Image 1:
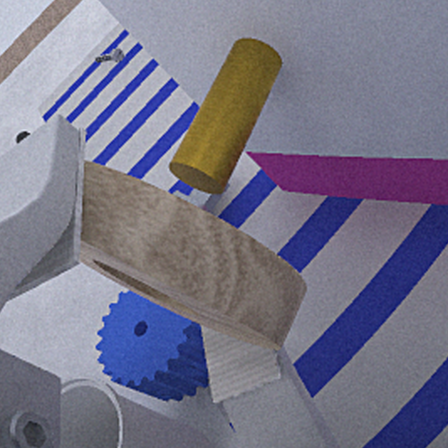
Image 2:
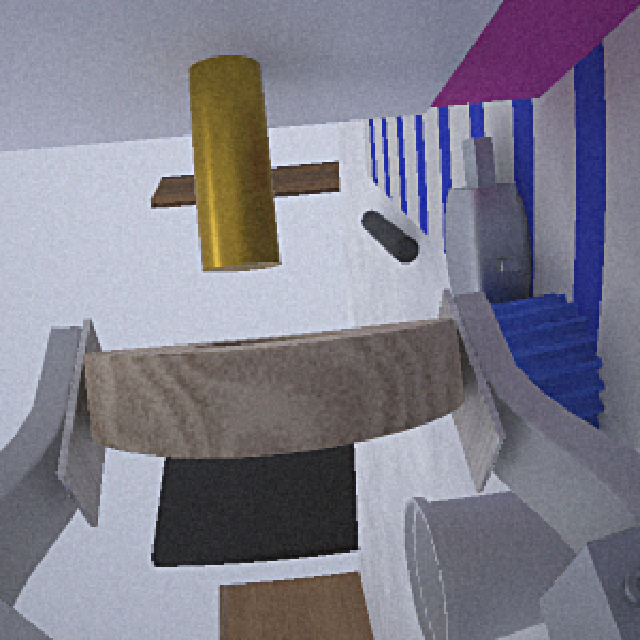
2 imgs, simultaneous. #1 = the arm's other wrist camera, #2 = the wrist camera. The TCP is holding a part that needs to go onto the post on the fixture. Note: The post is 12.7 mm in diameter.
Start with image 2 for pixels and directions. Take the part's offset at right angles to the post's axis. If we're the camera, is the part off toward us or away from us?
away from us
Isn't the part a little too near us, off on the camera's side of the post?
No
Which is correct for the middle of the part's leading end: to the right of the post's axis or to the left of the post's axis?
right
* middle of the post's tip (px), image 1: [195, 179]
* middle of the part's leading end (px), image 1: [173, 235]
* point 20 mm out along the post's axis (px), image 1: [150, 264]
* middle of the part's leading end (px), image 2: [269, 340]
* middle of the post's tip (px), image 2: [241, 267]
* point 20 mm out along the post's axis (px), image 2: [254, 392]
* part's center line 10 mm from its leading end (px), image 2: [276, 401]
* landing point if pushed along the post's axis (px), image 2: [262, 266]
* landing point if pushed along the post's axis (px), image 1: [199, 186]
